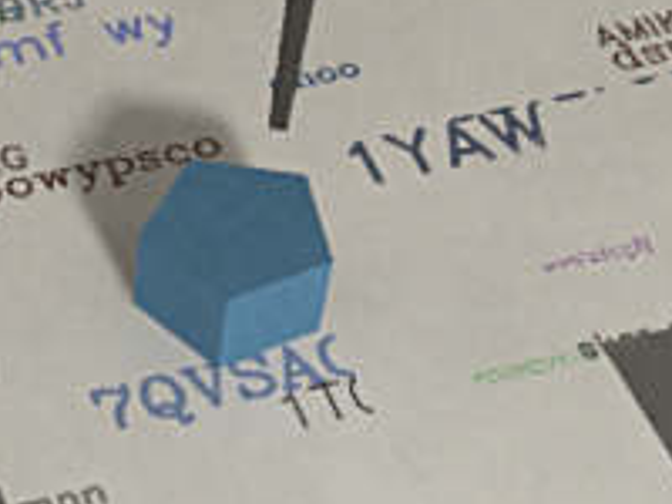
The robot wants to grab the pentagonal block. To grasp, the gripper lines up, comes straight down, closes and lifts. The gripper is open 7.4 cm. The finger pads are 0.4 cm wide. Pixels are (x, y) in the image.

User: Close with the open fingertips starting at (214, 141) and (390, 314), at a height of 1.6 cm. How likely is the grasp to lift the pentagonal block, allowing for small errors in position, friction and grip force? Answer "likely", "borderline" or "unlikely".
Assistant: unlikely
